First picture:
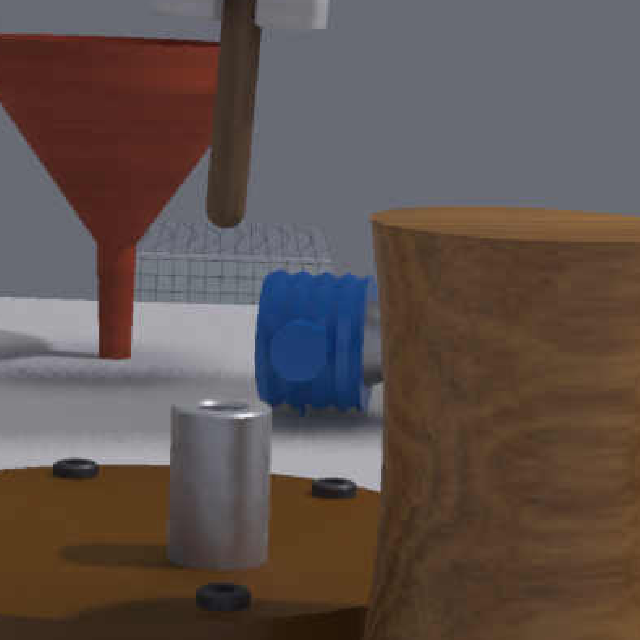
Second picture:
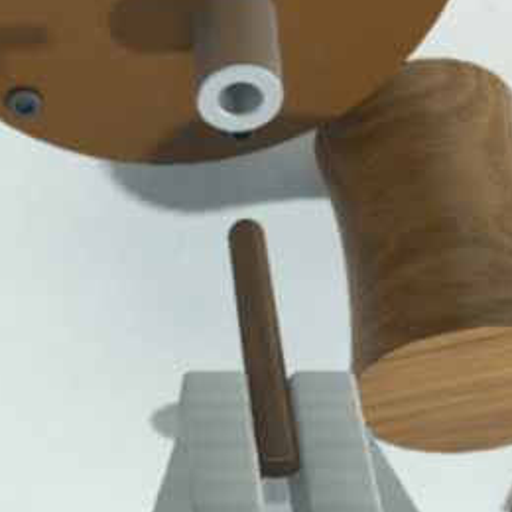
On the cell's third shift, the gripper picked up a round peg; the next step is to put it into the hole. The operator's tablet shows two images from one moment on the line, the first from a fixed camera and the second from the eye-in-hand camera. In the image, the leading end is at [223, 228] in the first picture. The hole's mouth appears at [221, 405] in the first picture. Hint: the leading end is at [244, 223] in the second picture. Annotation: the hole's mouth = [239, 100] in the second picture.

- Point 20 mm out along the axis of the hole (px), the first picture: [225, 255]
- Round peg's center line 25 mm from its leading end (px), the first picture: [240, 34]
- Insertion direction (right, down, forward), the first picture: [-0.04, 0.98, 0.19]
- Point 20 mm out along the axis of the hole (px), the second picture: [245, 193]
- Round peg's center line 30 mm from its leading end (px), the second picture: [269, 403]
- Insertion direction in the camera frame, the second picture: [0.06, -0.79, 0.61]
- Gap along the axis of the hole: 23.9 mm
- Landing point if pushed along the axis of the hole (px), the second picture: [237, 110]
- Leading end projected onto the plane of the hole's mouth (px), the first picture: [219, 408]

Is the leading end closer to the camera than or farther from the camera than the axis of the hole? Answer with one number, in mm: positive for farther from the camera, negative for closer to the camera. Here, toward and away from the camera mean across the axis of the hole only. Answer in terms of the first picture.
-2.0

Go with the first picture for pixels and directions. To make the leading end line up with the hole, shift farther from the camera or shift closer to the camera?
Farther

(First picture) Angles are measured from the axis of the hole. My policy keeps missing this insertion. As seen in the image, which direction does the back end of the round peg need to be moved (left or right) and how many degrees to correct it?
Left, 3 degrees
